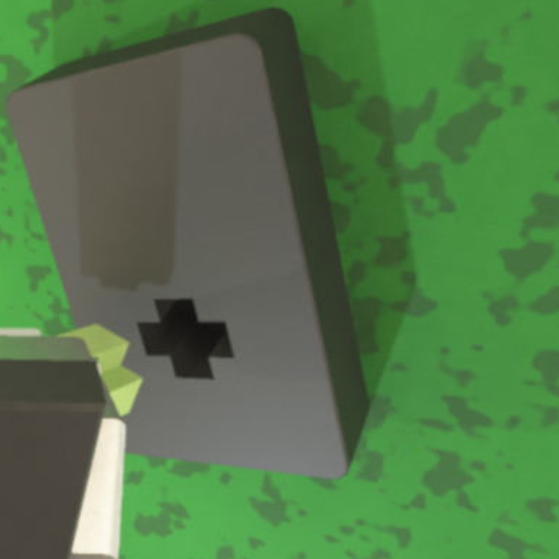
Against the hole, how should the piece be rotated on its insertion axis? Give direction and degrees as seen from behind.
Anticlockwise 28°

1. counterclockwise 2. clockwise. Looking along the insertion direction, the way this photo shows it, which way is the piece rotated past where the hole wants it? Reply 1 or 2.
2

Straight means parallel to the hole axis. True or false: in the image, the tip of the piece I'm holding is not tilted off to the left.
True

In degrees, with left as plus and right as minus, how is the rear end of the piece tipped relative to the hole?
+15°

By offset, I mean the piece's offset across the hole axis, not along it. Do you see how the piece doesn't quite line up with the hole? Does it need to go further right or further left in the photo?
It needs to go further right.

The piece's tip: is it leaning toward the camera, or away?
away

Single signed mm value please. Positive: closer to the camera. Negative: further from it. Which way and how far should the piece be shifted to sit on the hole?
12.9
